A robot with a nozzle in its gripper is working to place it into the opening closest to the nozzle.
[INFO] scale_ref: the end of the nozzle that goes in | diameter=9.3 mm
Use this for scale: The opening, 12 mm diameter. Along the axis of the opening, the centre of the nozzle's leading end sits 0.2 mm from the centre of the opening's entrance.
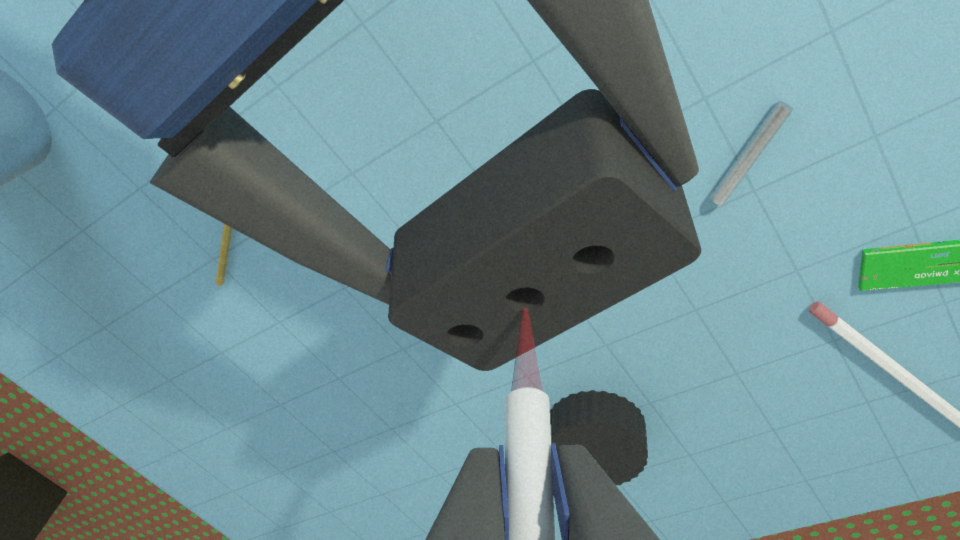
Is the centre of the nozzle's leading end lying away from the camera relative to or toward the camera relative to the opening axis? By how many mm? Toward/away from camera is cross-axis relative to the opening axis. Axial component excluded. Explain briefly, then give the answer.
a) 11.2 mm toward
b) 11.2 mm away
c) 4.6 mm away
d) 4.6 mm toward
Tip at (525,309), opening at (524,299)
Gap along the axis ≈ 0.2 mm
Pushed straight in, it lands at (525,309)
Its miss has a component of 9.1 px away from the camera
Scale that way ≈ 1.98 px/mm
Offset = 9.1 / 1.98 = 4.6 mm
Final answer: c

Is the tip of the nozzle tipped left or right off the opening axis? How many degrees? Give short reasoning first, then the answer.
Tip at (525,309)
50 mm back along its center line: (528,462)
If it were straight, that would be at (537,462)
The difference has a component of 9.2 px left
At about 3.83 px/mm, that's 9.2 / 3.83 = 2.4 mm
Its rear end leans asin(2.4 / 50) = 3° that way, so its tip points right
Final answer: right, 3°
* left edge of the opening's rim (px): (505,301)
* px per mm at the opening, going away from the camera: 2.0
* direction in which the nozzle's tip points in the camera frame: [0.02, -0.76, 0.65]
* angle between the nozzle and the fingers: 31°
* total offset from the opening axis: 4.6 mm
